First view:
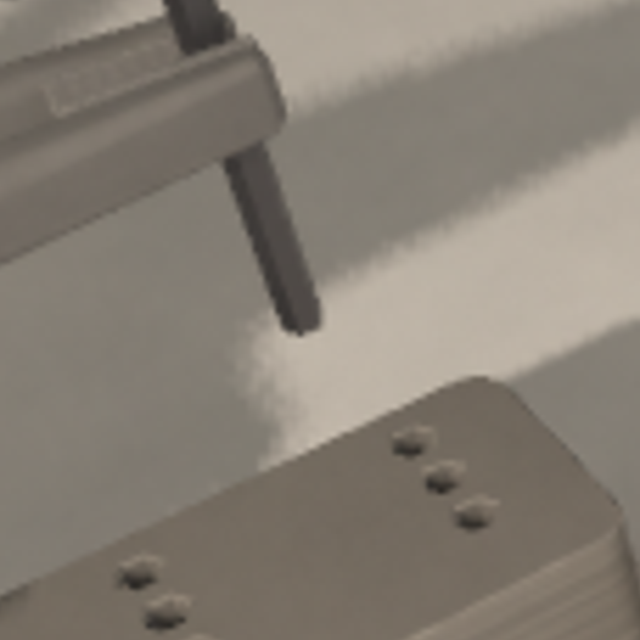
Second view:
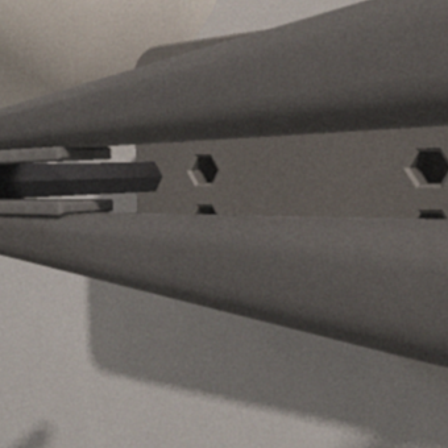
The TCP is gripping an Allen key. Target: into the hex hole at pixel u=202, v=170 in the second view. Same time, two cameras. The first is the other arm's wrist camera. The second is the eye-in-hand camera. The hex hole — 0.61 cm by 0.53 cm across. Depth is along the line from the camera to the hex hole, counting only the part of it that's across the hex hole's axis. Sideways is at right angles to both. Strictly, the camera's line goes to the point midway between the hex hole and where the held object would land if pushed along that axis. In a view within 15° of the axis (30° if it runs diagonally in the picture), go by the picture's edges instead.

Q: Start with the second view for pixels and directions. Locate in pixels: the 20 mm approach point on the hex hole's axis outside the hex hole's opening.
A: (140, 173)
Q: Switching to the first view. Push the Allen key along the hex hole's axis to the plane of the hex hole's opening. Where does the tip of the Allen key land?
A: (374, 509)
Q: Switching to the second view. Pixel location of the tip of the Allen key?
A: (149, 176)
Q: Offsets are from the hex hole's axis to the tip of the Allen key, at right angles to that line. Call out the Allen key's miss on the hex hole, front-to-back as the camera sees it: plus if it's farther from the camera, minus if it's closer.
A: -10.4 mm
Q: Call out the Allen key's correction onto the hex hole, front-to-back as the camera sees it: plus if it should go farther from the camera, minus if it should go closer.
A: +10.4 mm
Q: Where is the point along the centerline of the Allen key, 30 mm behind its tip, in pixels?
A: (16, 181)
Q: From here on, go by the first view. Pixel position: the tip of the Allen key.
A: (304, 324)
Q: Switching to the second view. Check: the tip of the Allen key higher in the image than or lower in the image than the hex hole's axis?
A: Lower
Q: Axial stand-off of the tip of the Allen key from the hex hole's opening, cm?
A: 3.18 cm
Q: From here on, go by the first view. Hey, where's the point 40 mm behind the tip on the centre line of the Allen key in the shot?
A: (202, 36)
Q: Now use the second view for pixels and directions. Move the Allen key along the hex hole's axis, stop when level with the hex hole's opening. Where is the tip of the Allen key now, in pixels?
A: (252, 171)
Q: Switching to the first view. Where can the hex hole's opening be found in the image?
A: (443, 476)
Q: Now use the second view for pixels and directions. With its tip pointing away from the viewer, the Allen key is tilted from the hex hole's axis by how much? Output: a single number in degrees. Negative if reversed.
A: -1
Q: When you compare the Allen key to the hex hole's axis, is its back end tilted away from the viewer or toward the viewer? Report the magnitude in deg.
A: Away, 1 deg
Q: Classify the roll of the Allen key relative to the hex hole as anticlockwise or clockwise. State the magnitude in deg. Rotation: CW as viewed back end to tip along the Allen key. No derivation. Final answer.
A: Anticlockwise, 1 deg
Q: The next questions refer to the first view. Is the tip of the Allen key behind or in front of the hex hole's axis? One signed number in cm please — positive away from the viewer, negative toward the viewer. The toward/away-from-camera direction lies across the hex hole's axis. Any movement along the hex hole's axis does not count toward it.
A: -0.21
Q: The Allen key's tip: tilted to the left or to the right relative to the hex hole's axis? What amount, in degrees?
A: Left, 1 deg
